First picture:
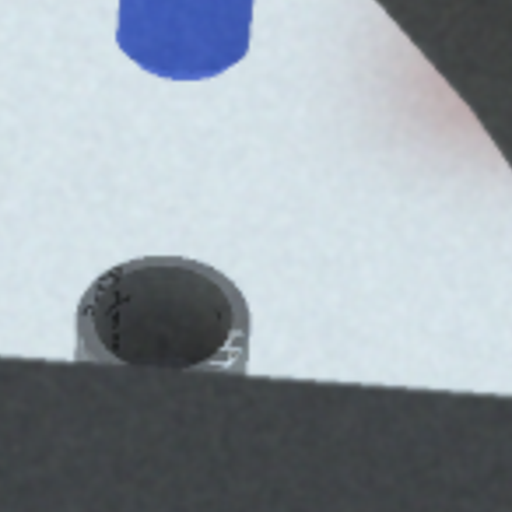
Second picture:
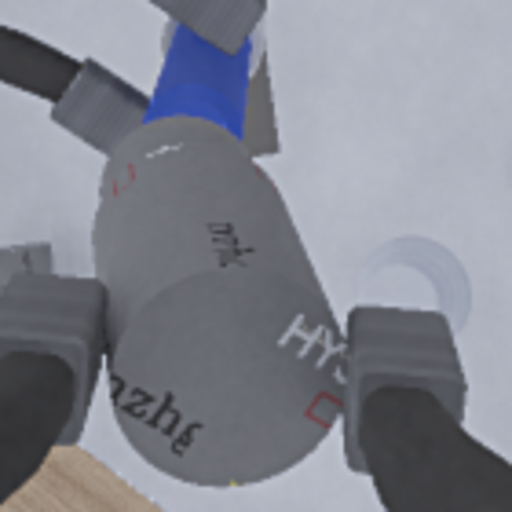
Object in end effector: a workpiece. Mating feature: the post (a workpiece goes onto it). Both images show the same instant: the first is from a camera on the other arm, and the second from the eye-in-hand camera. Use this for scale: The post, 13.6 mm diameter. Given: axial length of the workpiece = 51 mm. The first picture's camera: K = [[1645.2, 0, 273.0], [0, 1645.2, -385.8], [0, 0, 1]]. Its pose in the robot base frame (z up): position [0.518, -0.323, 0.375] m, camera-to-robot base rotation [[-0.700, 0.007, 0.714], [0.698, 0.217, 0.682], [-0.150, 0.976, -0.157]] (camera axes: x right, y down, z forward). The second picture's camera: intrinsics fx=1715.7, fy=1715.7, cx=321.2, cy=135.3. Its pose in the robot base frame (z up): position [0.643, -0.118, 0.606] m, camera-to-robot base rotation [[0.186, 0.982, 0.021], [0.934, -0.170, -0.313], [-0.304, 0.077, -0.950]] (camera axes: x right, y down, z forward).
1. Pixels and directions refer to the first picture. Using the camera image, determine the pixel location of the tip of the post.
(181, 57)
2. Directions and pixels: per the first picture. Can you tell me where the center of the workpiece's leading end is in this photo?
(163, 316)
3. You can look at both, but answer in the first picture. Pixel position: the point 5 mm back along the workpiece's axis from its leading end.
(161, 352)
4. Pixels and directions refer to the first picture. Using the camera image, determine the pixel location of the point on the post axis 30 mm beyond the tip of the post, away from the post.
(157, 318)
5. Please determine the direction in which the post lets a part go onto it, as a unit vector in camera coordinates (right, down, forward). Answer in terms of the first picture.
[0.10, -0.97, -0.20]
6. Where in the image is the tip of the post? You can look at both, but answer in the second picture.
(191, 136)
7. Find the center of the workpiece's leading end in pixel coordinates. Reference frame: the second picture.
(179, 190)
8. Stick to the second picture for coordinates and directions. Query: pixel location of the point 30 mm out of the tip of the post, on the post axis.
(177, 197)
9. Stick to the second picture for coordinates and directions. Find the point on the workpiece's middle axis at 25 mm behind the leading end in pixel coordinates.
(201, 270)
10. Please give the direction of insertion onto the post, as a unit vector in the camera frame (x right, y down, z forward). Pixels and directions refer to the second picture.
[-0.02, -0.24, 0.97]
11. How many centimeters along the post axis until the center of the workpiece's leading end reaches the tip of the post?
2.95 cm
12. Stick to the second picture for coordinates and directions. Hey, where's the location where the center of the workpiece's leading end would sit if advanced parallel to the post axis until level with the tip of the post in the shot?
(192, 131)
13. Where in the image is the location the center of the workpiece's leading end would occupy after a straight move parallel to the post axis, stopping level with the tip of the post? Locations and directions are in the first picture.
(187, 58)
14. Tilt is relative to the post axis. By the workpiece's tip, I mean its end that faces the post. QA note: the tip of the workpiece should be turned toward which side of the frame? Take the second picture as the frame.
Right
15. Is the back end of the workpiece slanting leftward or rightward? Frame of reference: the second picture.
It slants rightward.
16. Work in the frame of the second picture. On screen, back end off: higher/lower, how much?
Lower, 4°
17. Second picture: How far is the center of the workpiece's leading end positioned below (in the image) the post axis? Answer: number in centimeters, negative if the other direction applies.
-0.07
